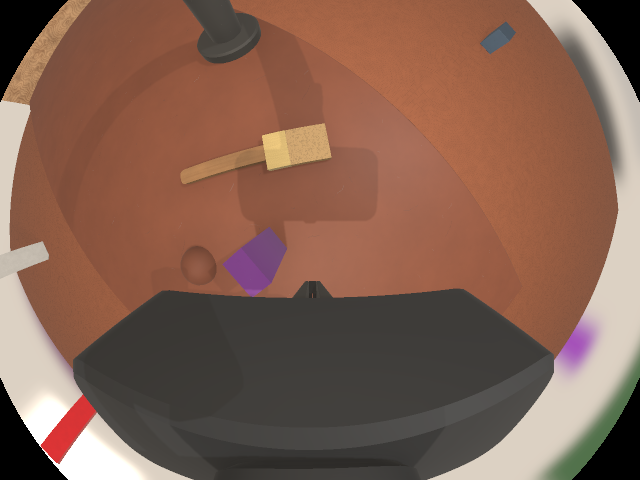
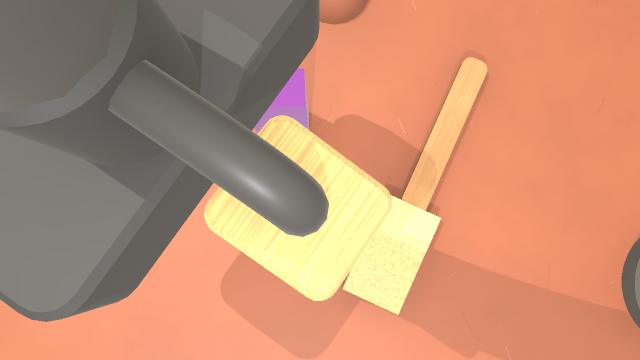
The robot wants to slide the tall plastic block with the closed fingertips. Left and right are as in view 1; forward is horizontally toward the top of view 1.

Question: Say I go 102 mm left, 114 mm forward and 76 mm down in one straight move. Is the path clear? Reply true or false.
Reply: true
